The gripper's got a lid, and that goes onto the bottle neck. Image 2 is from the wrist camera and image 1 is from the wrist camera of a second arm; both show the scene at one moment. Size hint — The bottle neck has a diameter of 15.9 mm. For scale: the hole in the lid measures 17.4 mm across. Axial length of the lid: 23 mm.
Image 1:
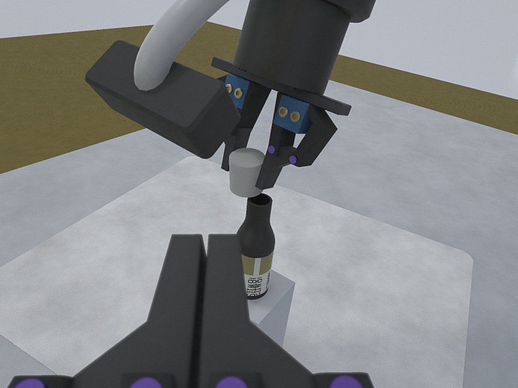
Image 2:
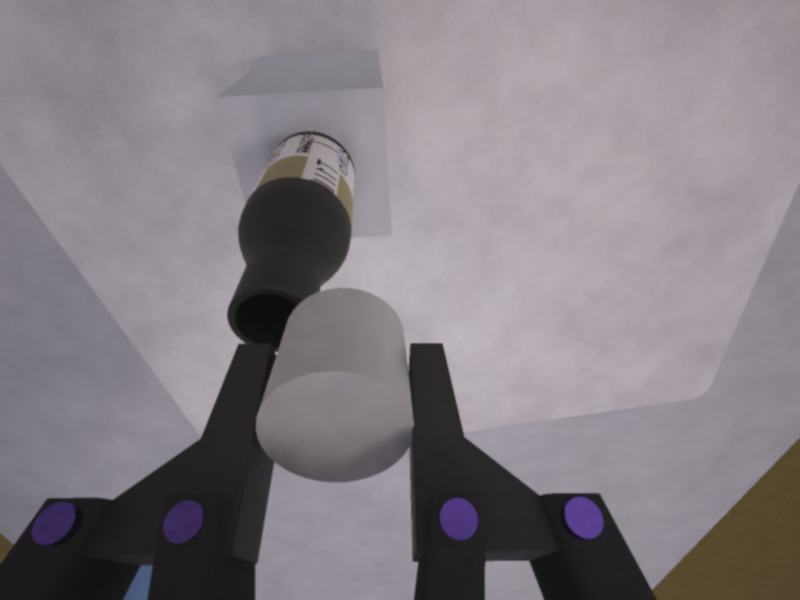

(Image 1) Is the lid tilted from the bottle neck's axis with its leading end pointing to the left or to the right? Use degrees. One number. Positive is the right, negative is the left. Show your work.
Leading end at [246, 187]
20 mm back along its center line: [247, 161]
If it were straight, that would be at [249, 159]
The difference has a component of 1.9 px to the left
At about 1.62 px/mm, that's 1.9 / 1.62 = 1.2 mm
Its rear end leans asin(1.2 / 20) = 3° that way, so its leading end points to the right
Answer: 3
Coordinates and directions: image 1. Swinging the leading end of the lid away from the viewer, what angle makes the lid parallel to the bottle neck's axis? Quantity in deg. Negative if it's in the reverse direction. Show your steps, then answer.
Leading end at [246, 187]
20 mm back along its center line: [247, 161]
If it were straight, that would be at [249, 159]
The difference has a component of 1.5 px toward the viewer
At about 0.75 px/mm, that's 1.5 / 0.75 = 2.0 mm
Its rear end leans asin(2.0 / 20) = 6° that way, so its leading end points away from the viewer
Answer: -6
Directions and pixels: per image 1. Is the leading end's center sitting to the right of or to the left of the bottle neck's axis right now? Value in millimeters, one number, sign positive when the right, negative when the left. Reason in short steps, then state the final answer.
Leading end at [246, 187], bottle neck at [259, 199]
Gap along the axis ≈ 1.3 mm
Pushed straight on, it lands at [246, 188]
Its miss has a component of 14.2 px to the left
Scale that way ≈ 1.57 px/mm
Offset = 14.2 / 1.57 = 9.0 mm
Answer: -9.0
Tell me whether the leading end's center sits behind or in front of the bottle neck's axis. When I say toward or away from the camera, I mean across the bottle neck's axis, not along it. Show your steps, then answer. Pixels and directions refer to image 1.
Image 1: leading end at [246, 187], bottle neck at [259, 199]
Image 2: leading end at [345, 338], bottle neck at [271, 322]
Let g be the gap along the axis, d the offset away from image 1's camera, and s the offset to the right in image 1
s ≈ -9.1 mm
In image 1 it looks 6.8 mm out along the axis: 0.84 g + 0.55 d + 0.01 s = 6.8
In image 2 it looks 13.9 mm across the axis (right is positive): 0.83 d - 0.55 s = 13.9
Solving: g = 1.2 mm, d = 10.7 mm
Answer: Behind
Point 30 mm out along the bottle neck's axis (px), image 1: [264, 156]
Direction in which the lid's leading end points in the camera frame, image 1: [-0.03, 0.79, 0.62]
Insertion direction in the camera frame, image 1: [-0.10, 0.84, 0.54]
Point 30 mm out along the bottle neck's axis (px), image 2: [228, 471]
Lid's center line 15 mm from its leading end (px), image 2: [340, 393]
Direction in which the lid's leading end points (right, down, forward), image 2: [-0.05, -0.50, 0.86]
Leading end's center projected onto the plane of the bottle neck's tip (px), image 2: [345, 333]
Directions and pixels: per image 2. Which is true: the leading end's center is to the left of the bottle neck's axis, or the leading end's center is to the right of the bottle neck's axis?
Right
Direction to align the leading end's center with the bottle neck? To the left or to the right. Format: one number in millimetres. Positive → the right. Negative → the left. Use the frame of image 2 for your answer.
-14.0
